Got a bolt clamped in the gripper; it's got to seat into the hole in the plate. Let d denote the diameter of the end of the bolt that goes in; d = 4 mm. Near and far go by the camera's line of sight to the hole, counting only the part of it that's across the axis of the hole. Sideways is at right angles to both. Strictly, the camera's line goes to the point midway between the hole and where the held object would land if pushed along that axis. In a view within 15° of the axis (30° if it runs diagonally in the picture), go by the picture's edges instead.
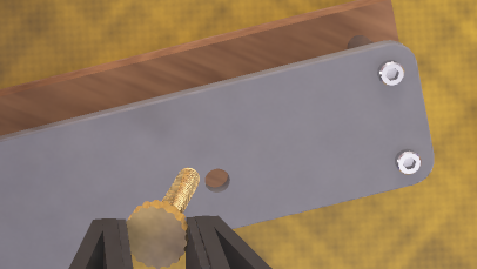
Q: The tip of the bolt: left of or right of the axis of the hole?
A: left
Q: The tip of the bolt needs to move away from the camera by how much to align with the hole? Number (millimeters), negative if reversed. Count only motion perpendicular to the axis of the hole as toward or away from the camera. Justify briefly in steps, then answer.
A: Tip at [189, 177], hole at [217, 180]
Gap along the axis ≈ 11.3 mm
Pushed straight in, it lands at [180, 153]
Its miss has a component of 38.3 px closer to the camera
Scale that way ≈ 4.89 px/mm
Offset = 38.3 / 4.89 = 7.8 mm
=> 7.8
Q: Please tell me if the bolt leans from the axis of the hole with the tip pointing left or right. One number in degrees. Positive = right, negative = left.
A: 16
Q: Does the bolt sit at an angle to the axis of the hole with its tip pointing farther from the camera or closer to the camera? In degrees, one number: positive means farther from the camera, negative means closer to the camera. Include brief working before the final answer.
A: Tip at [189, 177]
20 mm back along its center line: [165, 218]
If it were straight, that would be at [207, 231]
The difference has a component of 22.7 px closer to the camera
At about 5.92 px/mm, that's 22.7 / 5.92 = 3.8 mm
Its tail end leans asin(3.8 / 20) = 11° that way, so its tip points farther from the camera
=> 11
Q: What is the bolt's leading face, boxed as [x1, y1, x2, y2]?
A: [178, 167, 199, 188]
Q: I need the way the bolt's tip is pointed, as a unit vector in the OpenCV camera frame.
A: [0.29, -0.10, 0.95]
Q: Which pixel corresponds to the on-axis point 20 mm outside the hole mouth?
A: [237, 230]
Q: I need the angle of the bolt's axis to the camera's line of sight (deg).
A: 21°
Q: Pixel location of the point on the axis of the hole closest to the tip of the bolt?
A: [228, 207]
